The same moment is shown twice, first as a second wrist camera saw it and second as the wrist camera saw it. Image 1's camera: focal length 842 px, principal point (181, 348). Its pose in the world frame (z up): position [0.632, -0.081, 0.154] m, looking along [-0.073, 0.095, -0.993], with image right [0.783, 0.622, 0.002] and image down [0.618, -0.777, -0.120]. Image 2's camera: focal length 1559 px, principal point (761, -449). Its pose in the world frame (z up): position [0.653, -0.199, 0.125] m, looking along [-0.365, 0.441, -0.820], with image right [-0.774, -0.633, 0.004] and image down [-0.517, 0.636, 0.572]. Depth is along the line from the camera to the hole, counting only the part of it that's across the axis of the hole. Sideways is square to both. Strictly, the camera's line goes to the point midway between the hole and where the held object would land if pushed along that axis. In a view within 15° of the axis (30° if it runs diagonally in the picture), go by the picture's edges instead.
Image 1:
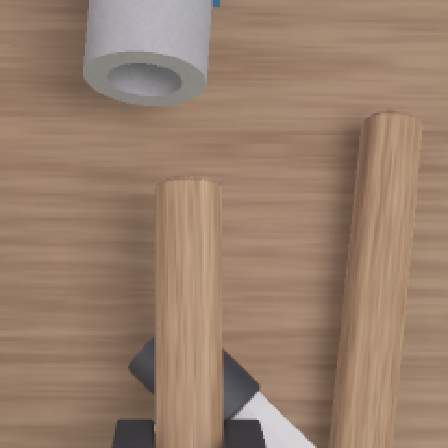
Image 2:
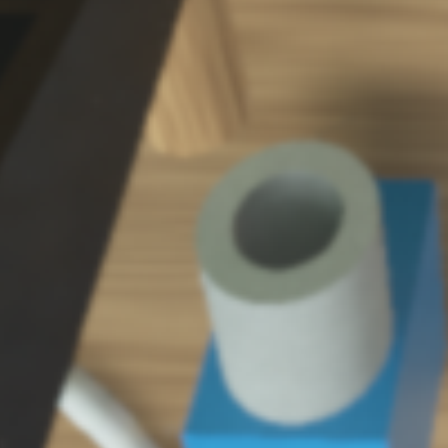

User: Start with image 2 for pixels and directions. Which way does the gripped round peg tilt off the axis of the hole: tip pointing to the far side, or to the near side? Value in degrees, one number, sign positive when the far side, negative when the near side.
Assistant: -4

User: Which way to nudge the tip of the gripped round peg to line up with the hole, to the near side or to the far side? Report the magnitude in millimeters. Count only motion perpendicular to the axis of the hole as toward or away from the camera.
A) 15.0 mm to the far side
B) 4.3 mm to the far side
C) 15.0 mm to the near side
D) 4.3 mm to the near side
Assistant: D

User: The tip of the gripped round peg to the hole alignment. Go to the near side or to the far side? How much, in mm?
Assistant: 4.3 mm to the near side

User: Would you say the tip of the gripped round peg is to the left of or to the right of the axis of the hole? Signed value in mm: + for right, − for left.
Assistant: -7.0

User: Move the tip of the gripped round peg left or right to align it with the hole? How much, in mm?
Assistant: 7.0 mm right

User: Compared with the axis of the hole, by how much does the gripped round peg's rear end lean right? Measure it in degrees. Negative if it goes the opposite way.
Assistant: -2

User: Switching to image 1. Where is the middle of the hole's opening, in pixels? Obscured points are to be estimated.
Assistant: (145, 80)

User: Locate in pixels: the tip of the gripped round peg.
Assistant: (188, 182)

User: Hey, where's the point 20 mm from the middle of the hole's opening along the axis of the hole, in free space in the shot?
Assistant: (136, 198)

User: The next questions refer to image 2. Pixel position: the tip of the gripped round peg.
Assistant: (200, 118)

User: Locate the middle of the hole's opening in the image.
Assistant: (288, 219)

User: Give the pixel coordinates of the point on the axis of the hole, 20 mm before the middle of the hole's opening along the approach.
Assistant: (270, 111)

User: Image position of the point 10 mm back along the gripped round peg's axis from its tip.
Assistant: (183, 56)

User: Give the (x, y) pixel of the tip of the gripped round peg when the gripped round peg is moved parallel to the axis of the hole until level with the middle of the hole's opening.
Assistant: (218, 206)

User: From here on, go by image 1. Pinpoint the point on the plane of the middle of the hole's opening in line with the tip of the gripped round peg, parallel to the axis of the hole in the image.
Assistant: (194, 86)

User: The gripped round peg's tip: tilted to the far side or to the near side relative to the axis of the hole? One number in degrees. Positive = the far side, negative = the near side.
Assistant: -3

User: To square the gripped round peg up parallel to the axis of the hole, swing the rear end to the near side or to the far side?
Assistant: Near side
